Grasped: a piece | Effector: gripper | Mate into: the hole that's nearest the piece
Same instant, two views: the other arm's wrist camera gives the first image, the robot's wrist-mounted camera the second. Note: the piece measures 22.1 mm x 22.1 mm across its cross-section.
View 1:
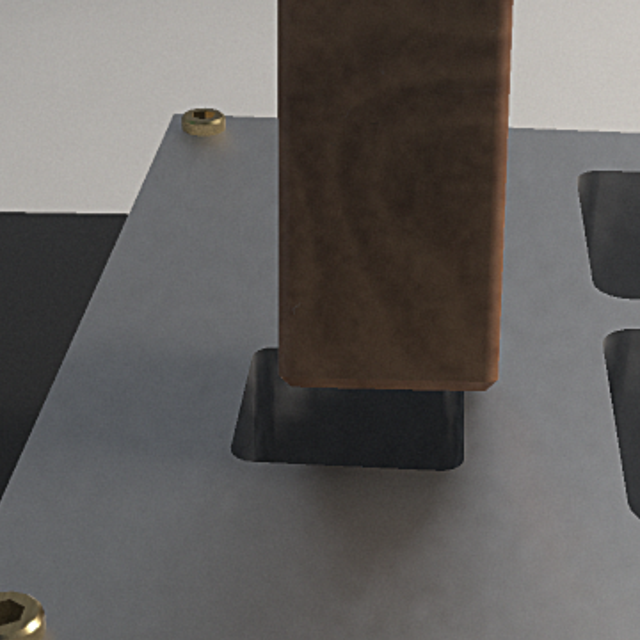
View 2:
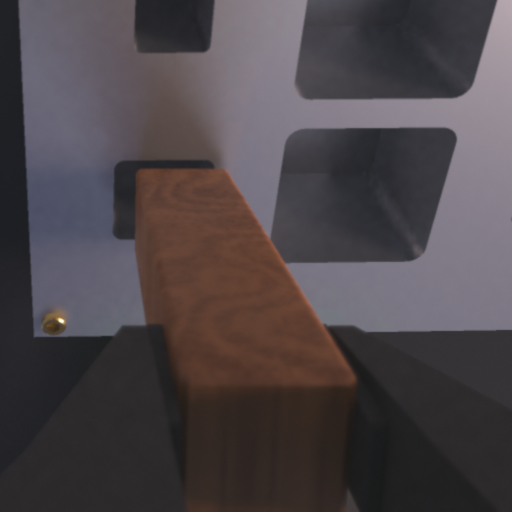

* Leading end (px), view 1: x=390, y=370
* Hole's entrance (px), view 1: x=352, y=405
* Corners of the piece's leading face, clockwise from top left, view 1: x=306, y=351, x=480, y=355, x=486, y=391, x=290, y=386
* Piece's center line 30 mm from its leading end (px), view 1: x=396, y=77
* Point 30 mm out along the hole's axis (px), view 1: x=358, y=139
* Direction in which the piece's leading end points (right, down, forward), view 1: [-0.01, 0.96, 0.28]
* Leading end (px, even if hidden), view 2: x=180, y=211
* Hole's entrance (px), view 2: x=162, y=201
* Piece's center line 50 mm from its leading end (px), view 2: x=211, y=299
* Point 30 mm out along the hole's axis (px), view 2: x=176, y=284
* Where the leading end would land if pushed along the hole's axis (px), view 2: x=178, y=200
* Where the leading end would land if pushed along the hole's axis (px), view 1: x=389, y=406
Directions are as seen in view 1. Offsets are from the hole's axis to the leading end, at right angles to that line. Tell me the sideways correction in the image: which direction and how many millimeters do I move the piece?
Left, 4 mm
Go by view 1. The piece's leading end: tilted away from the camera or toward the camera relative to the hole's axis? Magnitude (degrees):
Toward, 19°
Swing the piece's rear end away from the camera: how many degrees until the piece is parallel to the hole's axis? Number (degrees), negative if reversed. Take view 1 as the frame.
-19
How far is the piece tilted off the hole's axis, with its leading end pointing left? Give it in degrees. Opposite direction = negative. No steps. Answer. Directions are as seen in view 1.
-1
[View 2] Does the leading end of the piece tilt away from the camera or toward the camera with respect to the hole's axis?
Away
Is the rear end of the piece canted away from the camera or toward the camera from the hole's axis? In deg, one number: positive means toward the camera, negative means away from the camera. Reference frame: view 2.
18
